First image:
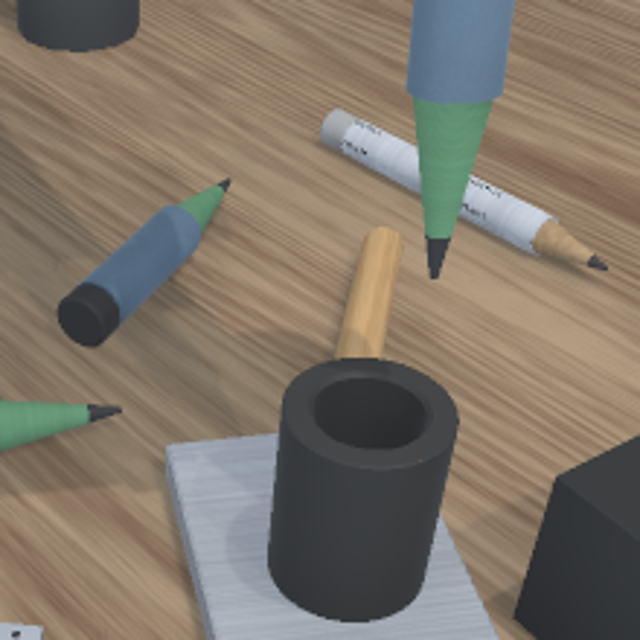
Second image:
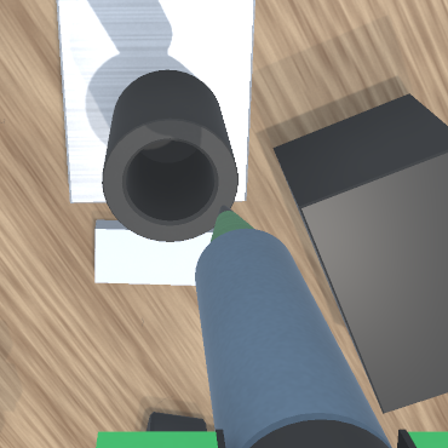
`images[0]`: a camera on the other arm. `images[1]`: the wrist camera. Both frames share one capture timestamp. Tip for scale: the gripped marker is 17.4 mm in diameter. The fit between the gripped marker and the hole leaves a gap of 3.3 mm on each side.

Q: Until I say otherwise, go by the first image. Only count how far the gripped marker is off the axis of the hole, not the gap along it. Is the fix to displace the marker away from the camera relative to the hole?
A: No

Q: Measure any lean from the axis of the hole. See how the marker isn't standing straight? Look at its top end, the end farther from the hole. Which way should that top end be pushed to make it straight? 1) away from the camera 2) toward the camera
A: 2

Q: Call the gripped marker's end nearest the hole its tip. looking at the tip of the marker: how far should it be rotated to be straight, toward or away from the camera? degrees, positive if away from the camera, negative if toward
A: +9°

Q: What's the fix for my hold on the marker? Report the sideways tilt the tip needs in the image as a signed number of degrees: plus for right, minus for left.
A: -4°

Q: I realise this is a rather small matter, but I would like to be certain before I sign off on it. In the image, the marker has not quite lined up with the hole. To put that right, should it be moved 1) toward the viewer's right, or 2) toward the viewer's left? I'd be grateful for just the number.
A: 2

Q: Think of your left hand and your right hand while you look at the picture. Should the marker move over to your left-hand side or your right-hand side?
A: It should move over to the left-hand side.

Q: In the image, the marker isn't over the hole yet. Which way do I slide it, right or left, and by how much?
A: Left, 8.2 mm
